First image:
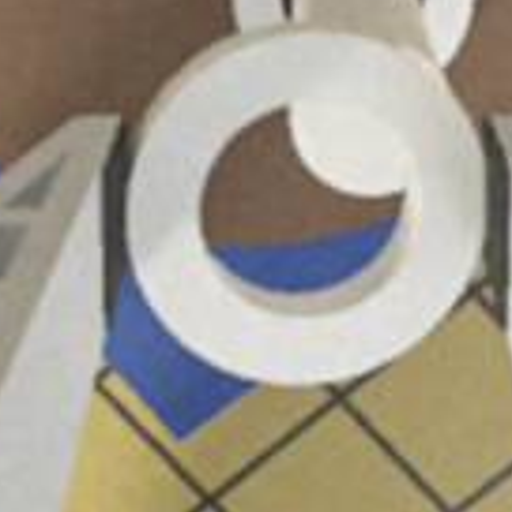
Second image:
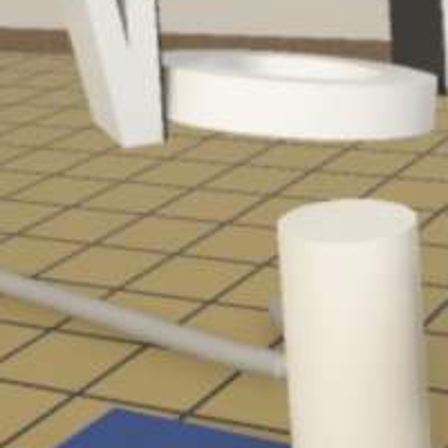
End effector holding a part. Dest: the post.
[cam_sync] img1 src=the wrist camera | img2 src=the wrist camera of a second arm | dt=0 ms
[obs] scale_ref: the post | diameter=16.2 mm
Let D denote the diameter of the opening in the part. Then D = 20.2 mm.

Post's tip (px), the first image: (372, 118)
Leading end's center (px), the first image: (300, 190)
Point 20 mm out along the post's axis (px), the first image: (383, 189)
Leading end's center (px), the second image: (288, 117)
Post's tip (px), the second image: (346, 220)
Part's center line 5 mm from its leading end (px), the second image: (291, 72)
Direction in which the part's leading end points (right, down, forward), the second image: [-0.07, 1.00, -0.02]
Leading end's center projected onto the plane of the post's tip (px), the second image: (296, 237)
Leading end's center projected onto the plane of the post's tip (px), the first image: (300, 141)
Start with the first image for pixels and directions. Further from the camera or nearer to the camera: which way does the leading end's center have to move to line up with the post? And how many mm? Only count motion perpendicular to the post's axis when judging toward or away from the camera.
Nearer, 1.9 mm
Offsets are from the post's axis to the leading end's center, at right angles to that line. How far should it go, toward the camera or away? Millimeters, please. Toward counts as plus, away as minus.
+1.9 mm
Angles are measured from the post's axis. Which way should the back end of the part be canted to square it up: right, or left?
It should be canted left.
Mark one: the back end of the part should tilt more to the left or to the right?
left
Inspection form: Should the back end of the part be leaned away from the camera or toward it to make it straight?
The back end should be leaned 2.0° away from the camera.
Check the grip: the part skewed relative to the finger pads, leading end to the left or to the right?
Left
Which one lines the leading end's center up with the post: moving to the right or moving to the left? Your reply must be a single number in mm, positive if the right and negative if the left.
+7.4
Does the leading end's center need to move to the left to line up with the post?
No
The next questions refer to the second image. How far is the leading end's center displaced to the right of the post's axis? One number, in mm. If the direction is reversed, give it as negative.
-5.9
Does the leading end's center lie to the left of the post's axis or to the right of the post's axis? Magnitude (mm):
Left, 5.9 mm
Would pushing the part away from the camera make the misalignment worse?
No
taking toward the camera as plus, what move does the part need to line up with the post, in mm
-5.0 mm
